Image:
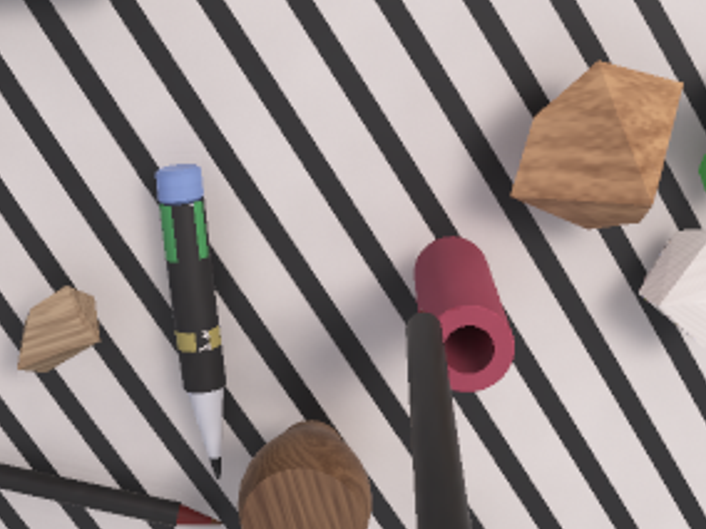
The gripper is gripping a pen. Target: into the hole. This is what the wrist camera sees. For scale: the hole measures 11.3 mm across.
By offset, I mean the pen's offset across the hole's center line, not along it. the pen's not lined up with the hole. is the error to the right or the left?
to the left
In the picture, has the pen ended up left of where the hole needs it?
Yes
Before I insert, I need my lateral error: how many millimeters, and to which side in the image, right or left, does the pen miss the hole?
8.6 mm, left
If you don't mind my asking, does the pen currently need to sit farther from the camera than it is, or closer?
farther
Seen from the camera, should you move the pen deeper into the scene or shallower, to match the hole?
Deeper
